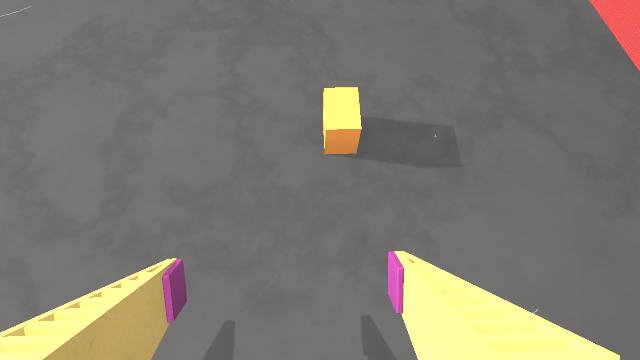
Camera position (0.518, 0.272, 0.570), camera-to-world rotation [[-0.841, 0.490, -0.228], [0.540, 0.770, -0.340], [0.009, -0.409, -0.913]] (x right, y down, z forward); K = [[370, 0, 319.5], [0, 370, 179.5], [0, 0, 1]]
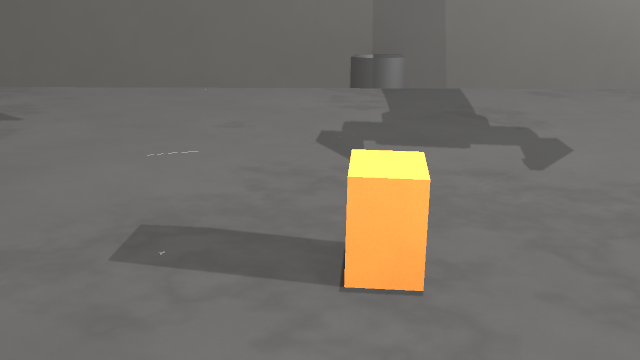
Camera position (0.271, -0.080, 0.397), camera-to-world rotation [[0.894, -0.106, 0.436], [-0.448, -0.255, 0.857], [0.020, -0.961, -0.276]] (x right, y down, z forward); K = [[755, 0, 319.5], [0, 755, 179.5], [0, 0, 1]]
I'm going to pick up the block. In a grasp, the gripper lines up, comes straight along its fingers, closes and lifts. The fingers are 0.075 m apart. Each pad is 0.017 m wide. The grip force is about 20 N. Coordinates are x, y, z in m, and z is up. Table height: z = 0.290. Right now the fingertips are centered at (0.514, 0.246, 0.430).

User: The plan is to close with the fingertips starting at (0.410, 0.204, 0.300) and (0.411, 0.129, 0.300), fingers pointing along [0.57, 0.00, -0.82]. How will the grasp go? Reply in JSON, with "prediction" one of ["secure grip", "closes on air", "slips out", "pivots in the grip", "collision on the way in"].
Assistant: {"prediction": "collision on the way in"}
